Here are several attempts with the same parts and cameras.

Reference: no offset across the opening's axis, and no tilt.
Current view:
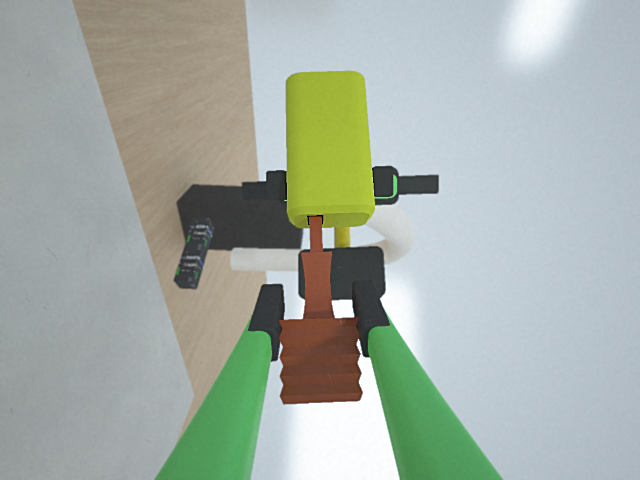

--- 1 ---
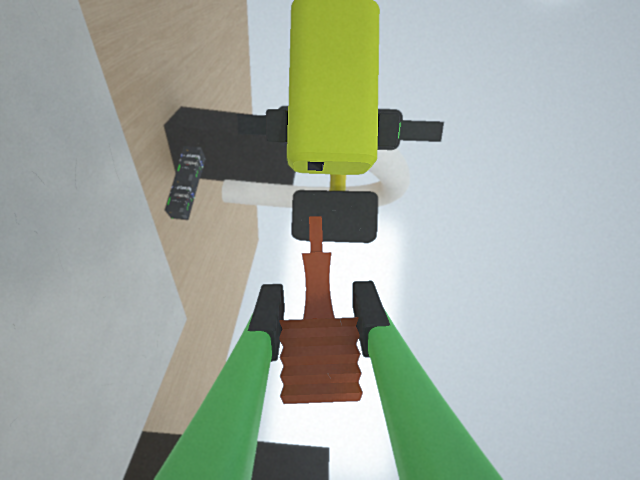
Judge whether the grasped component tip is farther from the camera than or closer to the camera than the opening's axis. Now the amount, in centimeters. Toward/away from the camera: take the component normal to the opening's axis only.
0.32 cm farther

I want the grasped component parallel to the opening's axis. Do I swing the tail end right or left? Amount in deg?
3.2 degrees left

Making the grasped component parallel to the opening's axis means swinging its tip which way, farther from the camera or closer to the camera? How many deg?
11.3 degrees closer

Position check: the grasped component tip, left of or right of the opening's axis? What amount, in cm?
0.05 cm right

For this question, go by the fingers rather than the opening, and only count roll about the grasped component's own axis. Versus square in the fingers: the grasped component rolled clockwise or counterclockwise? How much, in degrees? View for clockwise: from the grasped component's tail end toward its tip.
0.0 degrees

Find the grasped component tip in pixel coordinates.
[315, 220]

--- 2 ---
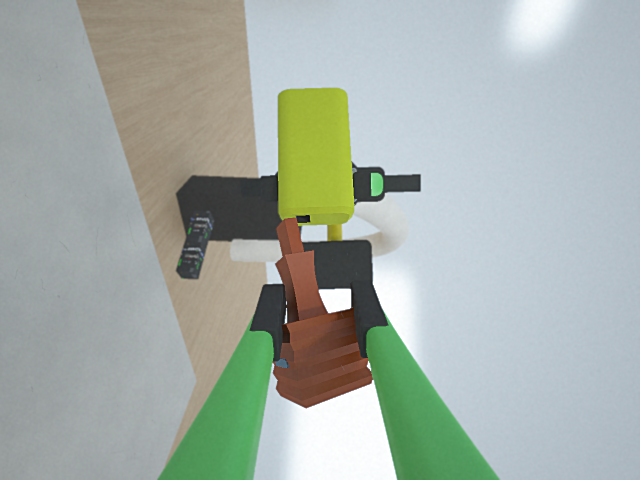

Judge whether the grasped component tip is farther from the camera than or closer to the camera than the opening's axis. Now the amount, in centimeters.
1.76 cm closer

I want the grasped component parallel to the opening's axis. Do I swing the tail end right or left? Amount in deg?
11.2 degrees left

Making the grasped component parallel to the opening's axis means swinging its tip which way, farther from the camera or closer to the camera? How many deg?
1.5 degrees closer

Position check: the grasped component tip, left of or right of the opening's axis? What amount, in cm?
0.67 cm left

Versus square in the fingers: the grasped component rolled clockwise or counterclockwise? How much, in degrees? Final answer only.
22.7 degrees clockwise

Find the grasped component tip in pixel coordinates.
[285, 222]

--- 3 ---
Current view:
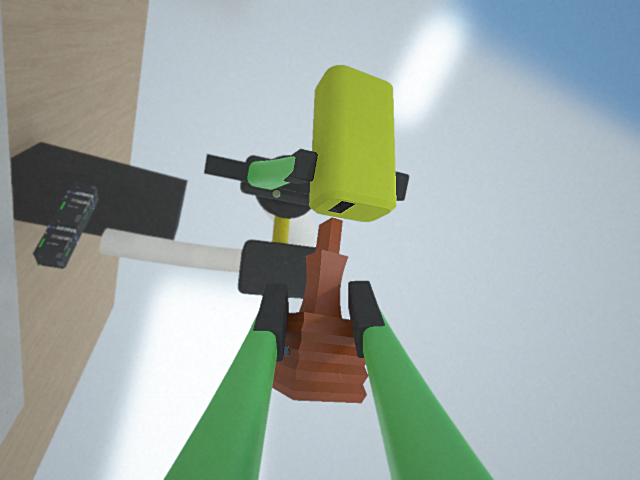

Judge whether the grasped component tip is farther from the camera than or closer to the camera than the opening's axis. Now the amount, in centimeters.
0.11 cm closer

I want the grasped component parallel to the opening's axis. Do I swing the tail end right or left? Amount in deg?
4.8 degrees right

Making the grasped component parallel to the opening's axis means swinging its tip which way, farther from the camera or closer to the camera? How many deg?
2.2 degrees closer

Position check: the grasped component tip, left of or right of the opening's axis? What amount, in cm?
0.38 cm left

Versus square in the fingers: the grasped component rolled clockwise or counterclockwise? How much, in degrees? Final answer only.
26.5 degrees clockwise

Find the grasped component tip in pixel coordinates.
[330, 222]

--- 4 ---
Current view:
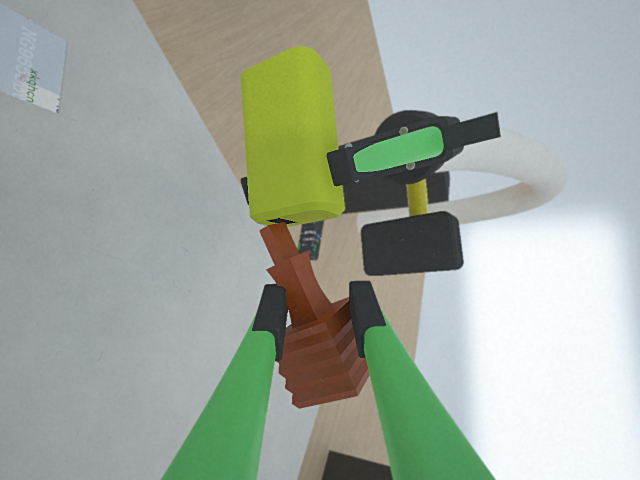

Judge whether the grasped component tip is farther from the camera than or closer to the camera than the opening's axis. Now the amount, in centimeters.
0.24 cm closer

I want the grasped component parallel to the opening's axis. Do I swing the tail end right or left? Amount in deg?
19.7 degrees left

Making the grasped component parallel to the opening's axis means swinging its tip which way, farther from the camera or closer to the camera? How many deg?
1.4 degrees farther

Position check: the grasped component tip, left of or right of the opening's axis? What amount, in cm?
0.35 cm left

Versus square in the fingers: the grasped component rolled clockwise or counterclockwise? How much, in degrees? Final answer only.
28.2 degrees counterclockwise

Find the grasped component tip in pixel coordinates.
[272, 225]

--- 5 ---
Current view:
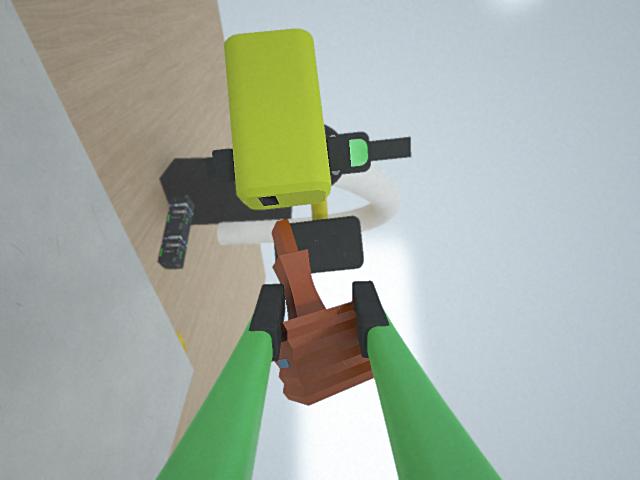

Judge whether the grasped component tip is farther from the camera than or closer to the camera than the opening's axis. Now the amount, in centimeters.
0.96 cm farther

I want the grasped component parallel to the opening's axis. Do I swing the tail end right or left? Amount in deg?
10.4 degrees left

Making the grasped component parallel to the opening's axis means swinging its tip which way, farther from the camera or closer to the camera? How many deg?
10.3 degrees closer

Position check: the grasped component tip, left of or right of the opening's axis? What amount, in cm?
0.26 cm right

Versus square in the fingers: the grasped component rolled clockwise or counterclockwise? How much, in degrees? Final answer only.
18.6 degrees clockwise

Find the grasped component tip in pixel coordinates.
[279, 225]
